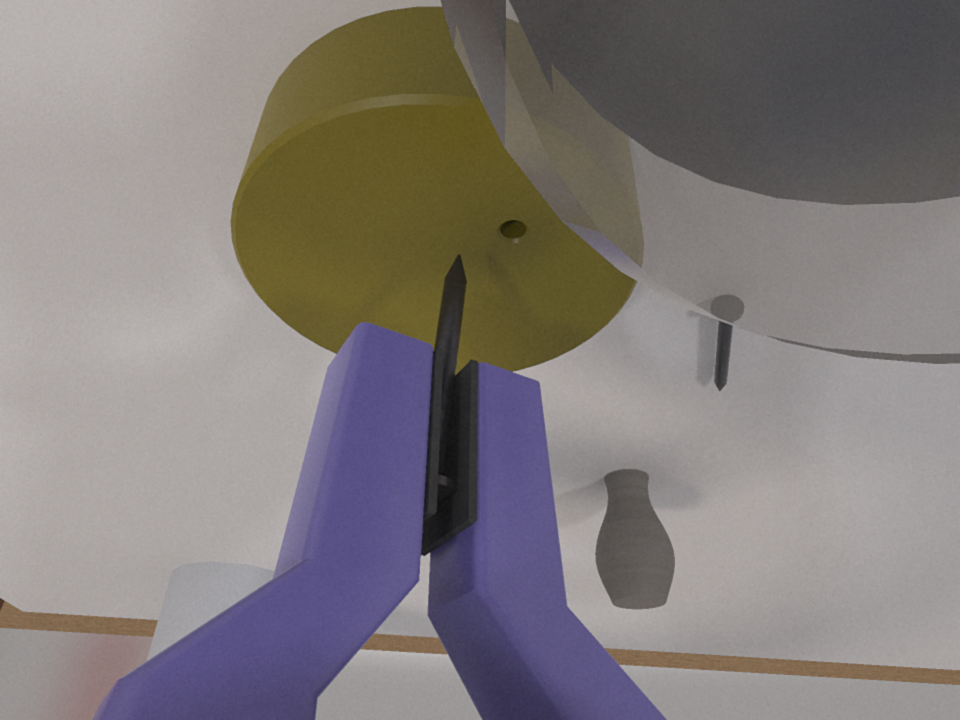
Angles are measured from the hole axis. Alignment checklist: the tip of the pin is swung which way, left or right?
right
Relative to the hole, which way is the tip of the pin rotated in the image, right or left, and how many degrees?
Right, 3 degrees
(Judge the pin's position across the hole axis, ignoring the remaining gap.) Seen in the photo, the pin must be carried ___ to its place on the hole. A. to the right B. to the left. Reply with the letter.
A
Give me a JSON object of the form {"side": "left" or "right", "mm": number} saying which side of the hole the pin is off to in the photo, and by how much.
{"side": "left", "mm": 7.9}
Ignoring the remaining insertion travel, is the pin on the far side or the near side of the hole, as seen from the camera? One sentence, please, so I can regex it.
It is on the near side.
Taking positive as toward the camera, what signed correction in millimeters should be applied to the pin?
-4.0 mm
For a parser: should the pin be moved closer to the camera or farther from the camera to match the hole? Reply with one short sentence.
It should be moved farther from the camera.
